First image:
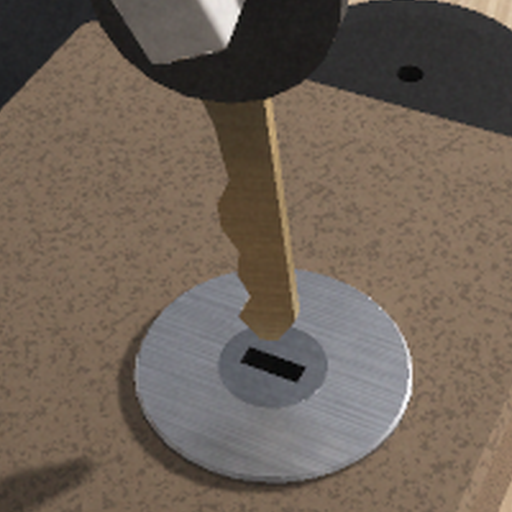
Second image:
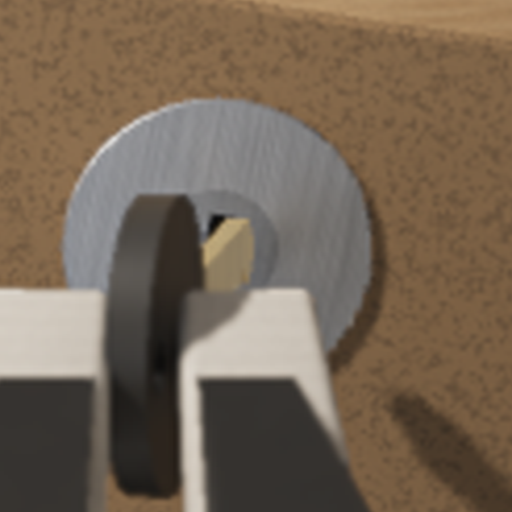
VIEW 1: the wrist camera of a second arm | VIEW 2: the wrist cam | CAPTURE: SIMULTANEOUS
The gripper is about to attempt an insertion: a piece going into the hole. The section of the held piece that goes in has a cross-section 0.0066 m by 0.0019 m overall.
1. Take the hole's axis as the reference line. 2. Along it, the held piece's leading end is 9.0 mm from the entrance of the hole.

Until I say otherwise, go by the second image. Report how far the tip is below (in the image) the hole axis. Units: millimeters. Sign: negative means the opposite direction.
-0.6
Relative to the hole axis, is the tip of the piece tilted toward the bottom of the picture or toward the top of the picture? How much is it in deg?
up, 9 degrees
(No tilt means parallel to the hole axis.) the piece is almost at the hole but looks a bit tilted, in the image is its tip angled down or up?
its tip is angled up.
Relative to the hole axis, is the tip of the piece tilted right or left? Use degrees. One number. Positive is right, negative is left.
6
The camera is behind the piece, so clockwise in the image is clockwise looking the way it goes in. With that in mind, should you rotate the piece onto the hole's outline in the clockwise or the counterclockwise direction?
Rotate it in the clockwise direction.
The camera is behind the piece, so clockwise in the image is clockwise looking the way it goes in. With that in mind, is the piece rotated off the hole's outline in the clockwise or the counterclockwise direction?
It's rotated off in the counterclockwise direction.
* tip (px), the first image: [271, 334]
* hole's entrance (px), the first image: [272, 364]
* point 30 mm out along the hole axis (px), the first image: [273, 163]
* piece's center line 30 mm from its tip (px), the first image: [231, 84]
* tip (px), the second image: [243, 246]
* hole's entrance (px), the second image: [216, 249]
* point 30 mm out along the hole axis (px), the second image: [193, 261]
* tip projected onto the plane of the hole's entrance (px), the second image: [247, 243]
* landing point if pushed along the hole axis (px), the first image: [270, 386]
